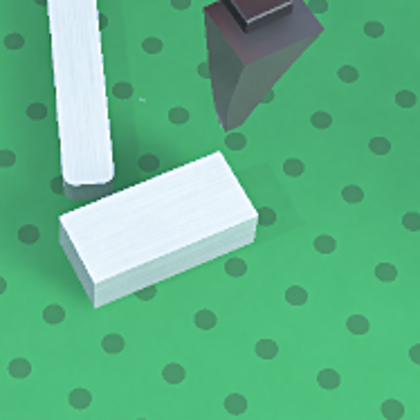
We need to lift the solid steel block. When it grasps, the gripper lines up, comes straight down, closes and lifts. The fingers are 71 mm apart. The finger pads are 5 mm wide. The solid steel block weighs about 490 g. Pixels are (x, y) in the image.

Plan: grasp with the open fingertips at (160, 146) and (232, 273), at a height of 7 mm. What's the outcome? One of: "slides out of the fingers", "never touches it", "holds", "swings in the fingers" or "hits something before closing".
holds
